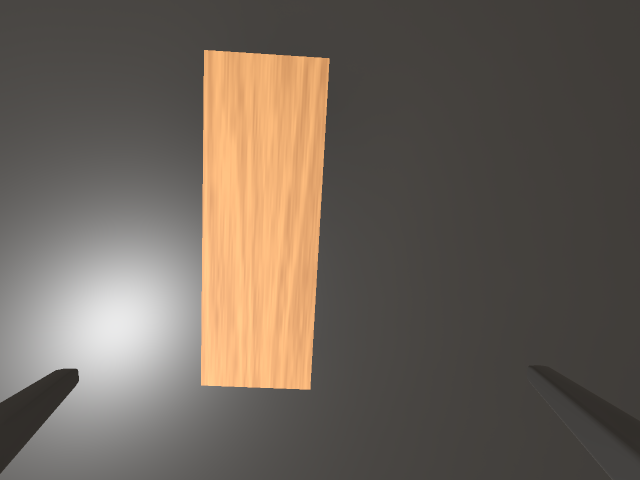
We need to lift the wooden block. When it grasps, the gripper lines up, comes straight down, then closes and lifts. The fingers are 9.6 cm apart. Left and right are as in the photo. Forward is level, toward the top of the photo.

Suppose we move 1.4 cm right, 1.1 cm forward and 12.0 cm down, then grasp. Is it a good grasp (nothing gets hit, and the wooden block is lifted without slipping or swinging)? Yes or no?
No

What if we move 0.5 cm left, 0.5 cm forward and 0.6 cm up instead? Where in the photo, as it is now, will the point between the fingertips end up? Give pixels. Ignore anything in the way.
[278, 365]
